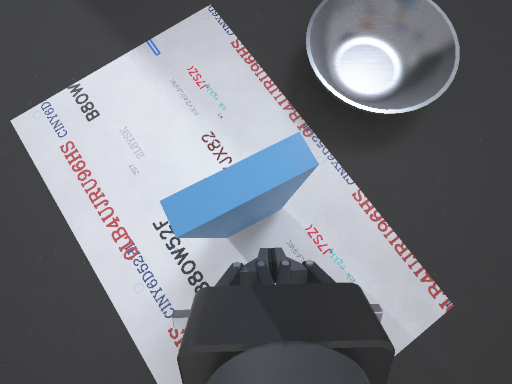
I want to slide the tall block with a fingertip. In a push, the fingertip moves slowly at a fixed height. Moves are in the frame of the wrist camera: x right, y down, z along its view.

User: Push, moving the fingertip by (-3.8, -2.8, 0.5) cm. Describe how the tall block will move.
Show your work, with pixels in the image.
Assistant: The push goes from (270, 258) to (219, 219).
In the image, it goes mostly left.
The center of mass is at (247, 207). Projected to the push's height, it's at (249, 215).
The push's line passes below the center of mass.
Pushing left, below the center of mass, turns it clockwise.
Answer: It slides, and turns clockwise by about 40° (seen from above).
